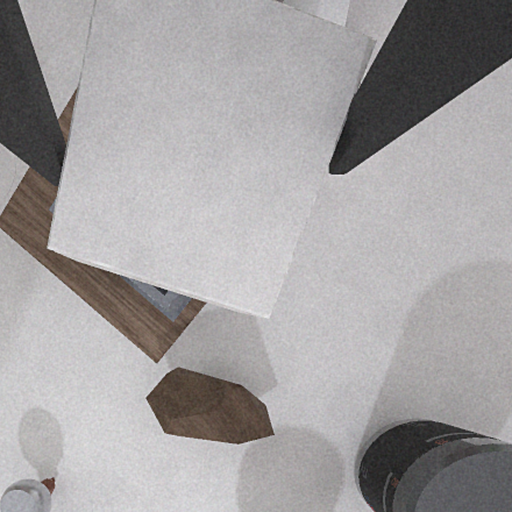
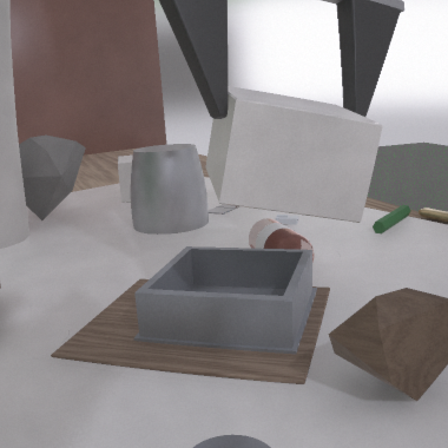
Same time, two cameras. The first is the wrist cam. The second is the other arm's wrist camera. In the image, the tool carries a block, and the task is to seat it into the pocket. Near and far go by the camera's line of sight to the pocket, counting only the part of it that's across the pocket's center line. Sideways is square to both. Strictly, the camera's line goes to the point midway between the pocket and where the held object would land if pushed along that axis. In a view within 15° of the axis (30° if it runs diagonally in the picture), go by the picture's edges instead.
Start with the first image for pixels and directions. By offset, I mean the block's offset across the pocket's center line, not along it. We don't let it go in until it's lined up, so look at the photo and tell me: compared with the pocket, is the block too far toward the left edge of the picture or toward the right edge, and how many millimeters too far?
Toward the right edge, 9.0 mm
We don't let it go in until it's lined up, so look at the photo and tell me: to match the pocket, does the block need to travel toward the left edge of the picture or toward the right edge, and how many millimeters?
Toward the left edge, 9.0 mm
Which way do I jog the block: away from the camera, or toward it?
away
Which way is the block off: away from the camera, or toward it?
toward
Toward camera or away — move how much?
21.4 mm away from the camera.
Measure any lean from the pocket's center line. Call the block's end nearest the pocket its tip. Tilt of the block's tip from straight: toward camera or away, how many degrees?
Away, 12°
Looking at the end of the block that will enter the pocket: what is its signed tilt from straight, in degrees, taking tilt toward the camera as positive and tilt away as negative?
-12°
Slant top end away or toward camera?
away
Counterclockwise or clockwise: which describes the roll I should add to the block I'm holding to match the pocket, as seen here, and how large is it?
Clockwise, 22°.
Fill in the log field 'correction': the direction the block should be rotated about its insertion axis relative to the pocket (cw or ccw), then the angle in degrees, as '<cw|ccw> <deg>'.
cw 22
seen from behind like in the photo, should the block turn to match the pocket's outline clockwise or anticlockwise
clockwise
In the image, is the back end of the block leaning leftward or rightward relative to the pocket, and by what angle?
Rightward, 6°
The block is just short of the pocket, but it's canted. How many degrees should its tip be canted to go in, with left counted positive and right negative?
-6°
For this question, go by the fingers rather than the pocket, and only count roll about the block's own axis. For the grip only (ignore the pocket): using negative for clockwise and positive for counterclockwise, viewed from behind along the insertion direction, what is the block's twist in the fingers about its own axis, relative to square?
-18°
